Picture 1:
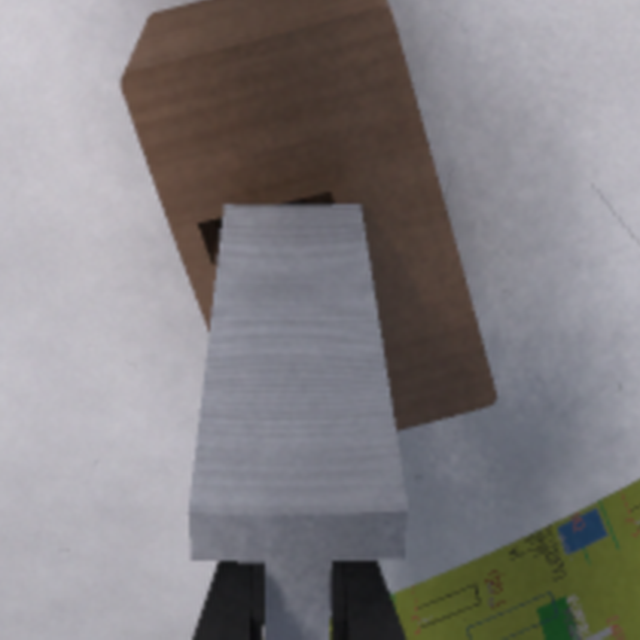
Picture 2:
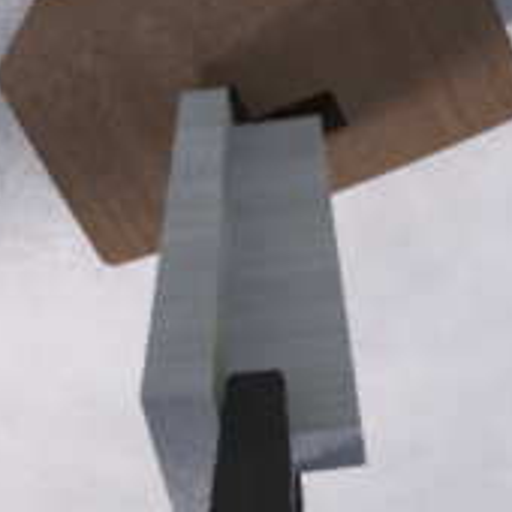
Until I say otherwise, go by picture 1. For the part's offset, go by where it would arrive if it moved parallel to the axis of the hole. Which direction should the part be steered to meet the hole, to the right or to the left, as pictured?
It should be steered to the left.
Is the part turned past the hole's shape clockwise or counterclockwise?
clockwise
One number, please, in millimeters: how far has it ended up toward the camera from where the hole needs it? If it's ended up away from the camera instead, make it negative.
+4.2 mm
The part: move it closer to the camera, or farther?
Farther
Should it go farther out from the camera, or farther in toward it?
Farther out from the camera, 4.2 mm.
